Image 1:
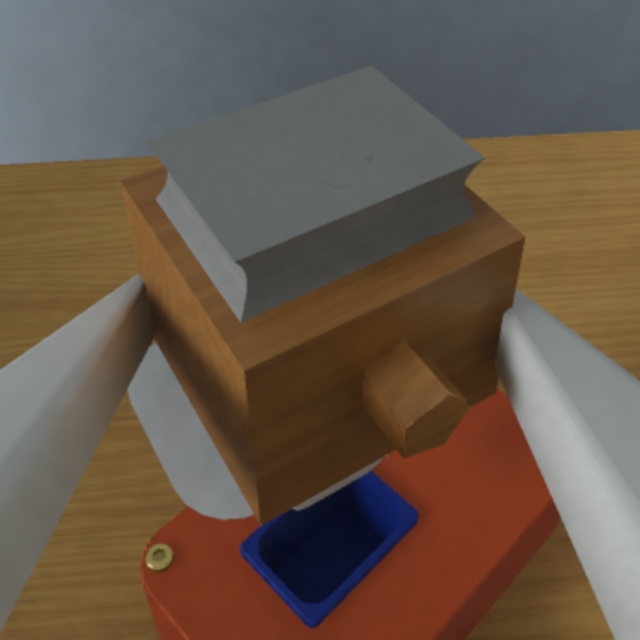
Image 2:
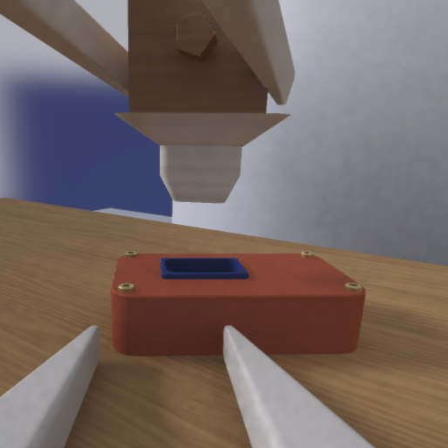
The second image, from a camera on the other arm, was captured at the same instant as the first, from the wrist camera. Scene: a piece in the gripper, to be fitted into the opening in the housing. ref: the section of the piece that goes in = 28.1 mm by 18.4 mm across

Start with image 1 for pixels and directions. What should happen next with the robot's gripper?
Roll the piece 13 deg counterclockwise, as seen from its top. Shift the piece 1.9 mm right and 0.5 mm away from the camera. Then slide it straight in.

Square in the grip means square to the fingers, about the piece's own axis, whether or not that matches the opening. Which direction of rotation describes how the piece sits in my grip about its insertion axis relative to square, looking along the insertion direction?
Counterclockwise

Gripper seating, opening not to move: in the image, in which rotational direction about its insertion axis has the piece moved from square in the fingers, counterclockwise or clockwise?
Counterclockwise

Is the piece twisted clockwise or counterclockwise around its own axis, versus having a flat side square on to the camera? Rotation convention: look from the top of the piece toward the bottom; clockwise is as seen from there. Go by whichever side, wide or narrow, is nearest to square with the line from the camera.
Counterclockwise
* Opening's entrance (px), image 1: [330, 529]
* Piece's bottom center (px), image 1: [320, 463]
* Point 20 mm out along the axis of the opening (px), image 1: [330, 474]
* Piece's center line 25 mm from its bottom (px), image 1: [318, 379]
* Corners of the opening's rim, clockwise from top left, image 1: [248, 545], [346, 456], [410, 513], [312, 614]
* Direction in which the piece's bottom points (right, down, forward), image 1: [0.00, 0.79, 0.62]
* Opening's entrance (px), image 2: [202, 265]
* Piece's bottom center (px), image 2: [199, 200]
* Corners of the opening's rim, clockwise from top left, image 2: [164, 258], [234, 258], [244, 272], [166, 272]
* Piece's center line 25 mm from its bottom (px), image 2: [202, 128]
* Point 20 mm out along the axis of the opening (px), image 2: [204, 213]
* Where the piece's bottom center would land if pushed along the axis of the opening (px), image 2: [197, 264]
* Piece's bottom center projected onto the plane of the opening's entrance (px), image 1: [321, 532]

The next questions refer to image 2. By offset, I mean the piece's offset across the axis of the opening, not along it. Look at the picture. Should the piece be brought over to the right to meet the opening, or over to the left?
right

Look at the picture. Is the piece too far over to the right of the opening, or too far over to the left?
left
